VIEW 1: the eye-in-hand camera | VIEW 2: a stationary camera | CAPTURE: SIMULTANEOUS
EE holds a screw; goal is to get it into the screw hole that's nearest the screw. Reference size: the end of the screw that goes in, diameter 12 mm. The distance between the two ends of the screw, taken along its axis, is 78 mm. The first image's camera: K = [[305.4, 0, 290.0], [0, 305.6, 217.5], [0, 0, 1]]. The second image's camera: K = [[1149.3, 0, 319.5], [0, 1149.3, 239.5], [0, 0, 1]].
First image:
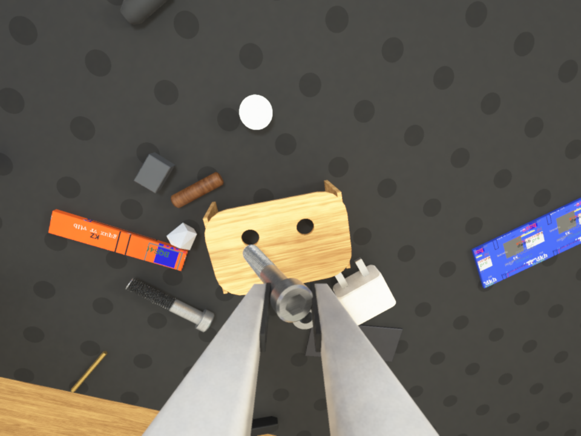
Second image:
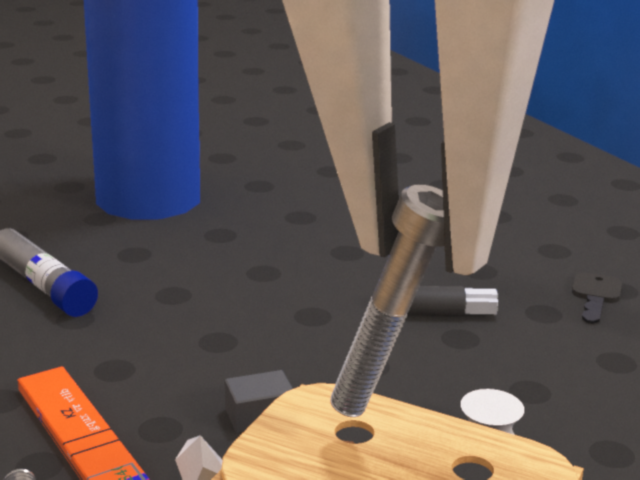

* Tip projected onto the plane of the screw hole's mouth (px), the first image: [251, 244]
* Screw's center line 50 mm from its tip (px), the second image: [400, 280]
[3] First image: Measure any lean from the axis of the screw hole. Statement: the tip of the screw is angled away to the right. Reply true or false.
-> false
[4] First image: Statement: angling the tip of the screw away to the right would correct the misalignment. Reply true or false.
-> true
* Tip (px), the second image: [346, 405]
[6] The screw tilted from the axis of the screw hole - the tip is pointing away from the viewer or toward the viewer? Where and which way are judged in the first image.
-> Away
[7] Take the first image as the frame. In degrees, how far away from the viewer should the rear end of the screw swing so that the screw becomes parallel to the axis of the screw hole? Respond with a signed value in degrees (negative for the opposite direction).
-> 6
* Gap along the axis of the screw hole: 13.3 mm
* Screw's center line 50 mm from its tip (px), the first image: [275, 280]
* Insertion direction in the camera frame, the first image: [-0.10, -0.30, 0.95]
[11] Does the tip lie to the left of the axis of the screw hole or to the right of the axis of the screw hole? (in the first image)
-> Right
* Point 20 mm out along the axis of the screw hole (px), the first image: [249, 249]
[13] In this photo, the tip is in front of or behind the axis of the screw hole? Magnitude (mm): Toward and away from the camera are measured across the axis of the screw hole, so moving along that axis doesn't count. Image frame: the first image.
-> Behind, 5.4 mm
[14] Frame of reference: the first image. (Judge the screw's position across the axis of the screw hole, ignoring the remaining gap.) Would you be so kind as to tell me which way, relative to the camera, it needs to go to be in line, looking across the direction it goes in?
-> Toward the camera
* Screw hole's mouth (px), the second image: [354, 431]
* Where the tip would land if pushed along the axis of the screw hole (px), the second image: [345, 439]
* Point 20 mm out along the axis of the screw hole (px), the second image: [356, 379]
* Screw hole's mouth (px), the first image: [250, 237]
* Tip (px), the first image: [250, 252]
